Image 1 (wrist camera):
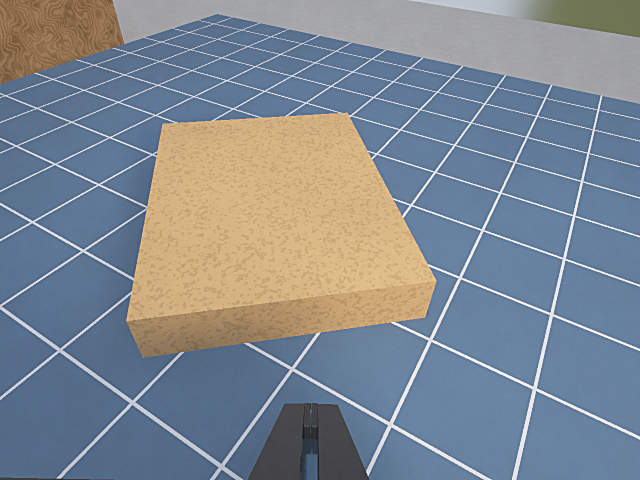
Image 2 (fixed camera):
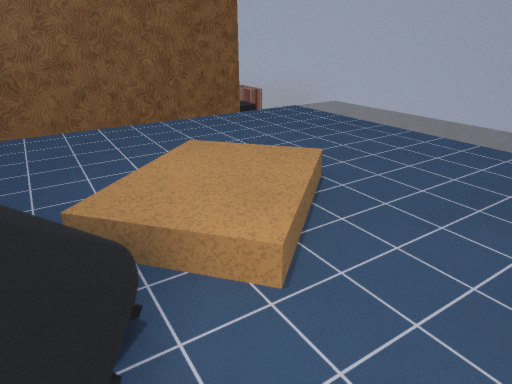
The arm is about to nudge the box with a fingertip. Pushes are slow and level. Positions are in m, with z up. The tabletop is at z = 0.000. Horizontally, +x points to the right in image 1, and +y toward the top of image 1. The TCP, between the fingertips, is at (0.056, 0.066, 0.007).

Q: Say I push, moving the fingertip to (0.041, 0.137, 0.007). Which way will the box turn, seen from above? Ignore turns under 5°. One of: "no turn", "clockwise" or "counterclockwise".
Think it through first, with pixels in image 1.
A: The push goes from (311, 408) to (281, 261).
In image 1, it goes mostly up.
The center of mass is at (271, 203). Projected to the push's height, it's at (271, 211).
The push's line passes through the center of mass.
Pushing up, through the center of mass, slides it with almost no turn.
Answer: no turn

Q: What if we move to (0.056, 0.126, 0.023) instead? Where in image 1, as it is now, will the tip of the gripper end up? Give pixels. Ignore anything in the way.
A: (313, 253)

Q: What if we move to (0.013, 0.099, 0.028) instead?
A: (193, 291)
